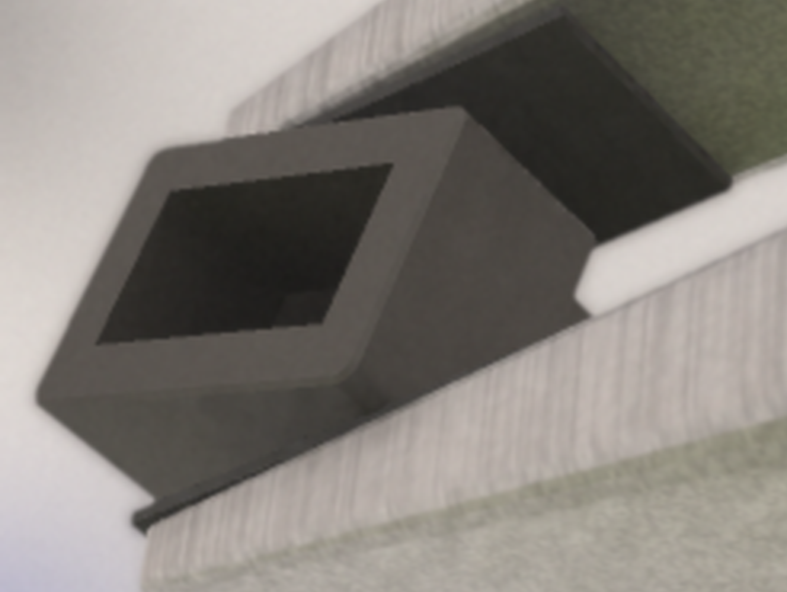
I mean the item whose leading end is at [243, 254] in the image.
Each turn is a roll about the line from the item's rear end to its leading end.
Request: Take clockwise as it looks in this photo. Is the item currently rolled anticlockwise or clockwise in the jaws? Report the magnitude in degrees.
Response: clockwise, 19°

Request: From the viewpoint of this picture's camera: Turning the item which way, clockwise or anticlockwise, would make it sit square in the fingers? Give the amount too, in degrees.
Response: anticlockwise, 19°

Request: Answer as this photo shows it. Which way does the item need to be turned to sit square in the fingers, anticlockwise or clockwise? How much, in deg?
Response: anticlockwise, 19°

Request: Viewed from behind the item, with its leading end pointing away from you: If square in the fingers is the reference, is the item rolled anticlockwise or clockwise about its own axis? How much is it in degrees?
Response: anticlockwise, 19°
